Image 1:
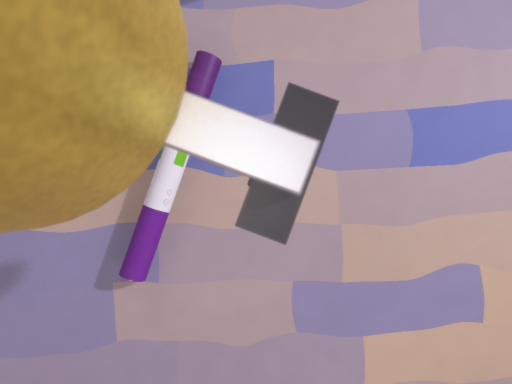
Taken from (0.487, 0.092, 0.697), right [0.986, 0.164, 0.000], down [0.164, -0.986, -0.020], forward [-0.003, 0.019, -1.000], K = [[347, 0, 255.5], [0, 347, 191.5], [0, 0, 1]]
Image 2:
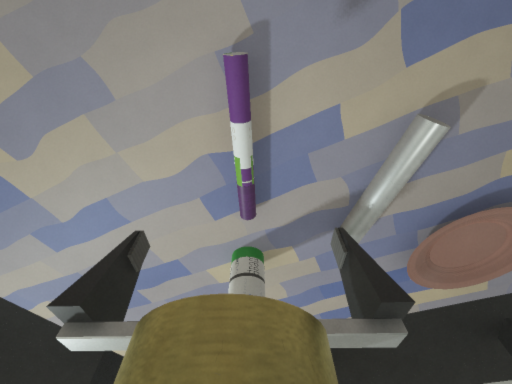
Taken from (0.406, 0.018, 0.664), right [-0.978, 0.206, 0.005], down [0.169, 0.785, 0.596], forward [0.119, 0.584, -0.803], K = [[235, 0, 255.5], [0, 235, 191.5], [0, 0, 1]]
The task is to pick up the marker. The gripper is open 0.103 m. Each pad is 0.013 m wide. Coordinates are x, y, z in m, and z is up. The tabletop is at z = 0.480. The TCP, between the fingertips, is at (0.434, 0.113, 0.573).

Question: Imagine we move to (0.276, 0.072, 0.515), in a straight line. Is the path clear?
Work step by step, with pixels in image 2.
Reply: Path of the gripper's tip: (239, 236) to (493, 74)
Height above the table: 0.093 m to 0.035 m
Nothing is in the way.
Answer: Yes.
